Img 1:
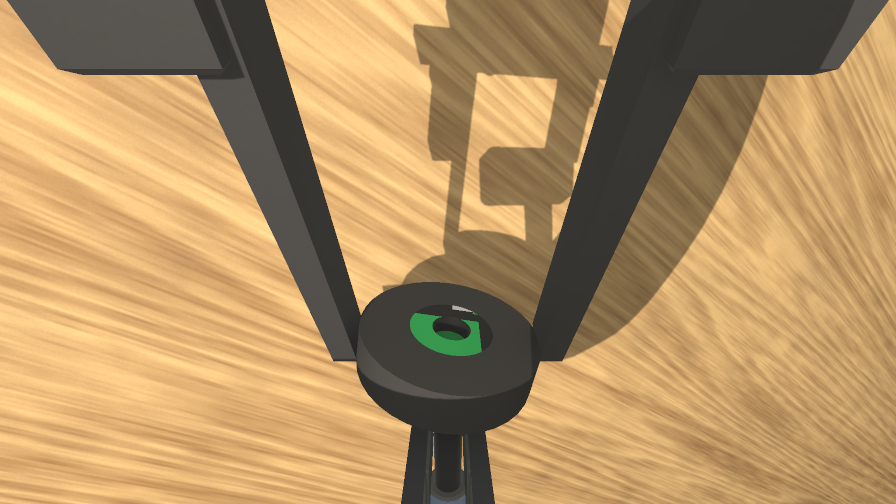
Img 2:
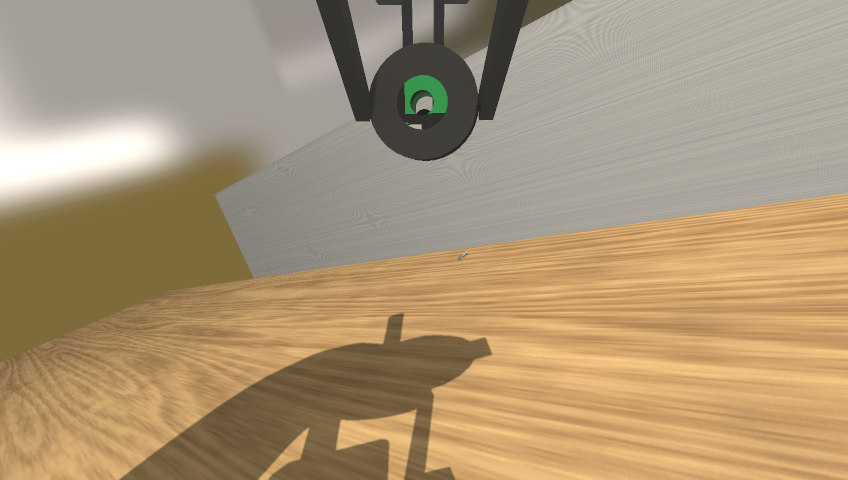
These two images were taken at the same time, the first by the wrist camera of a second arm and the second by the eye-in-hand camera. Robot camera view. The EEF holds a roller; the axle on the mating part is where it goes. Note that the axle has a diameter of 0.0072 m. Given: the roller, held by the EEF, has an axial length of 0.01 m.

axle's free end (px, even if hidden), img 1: (448, 374)
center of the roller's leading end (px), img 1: (444, 364)
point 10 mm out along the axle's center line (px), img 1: (448, 338)
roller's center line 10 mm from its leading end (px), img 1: (451, 328)
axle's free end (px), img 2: (424, 118)
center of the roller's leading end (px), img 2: (426, 108)
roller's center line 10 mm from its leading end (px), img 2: (422, 102)
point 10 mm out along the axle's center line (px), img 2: (424, 116)
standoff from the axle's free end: 5.3 mm
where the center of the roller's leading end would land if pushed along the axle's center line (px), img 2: (426, 109)
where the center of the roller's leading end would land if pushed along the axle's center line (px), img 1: (444, 383)

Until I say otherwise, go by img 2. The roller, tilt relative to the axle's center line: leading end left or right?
right

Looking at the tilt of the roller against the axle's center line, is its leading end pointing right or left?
right

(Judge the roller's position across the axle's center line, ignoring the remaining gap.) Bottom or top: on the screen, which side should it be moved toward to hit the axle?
bottom

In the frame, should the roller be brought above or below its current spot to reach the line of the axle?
Below

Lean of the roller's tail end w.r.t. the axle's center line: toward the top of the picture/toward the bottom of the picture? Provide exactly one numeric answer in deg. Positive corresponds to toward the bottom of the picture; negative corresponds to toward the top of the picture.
-5

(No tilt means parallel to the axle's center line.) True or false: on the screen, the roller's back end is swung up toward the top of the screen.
True

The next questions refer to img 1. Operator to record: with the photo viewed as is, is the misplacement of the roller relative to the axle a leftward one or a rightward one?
Leftward

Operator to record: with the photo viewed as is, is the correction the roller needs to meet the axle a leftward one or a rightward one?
Rightward
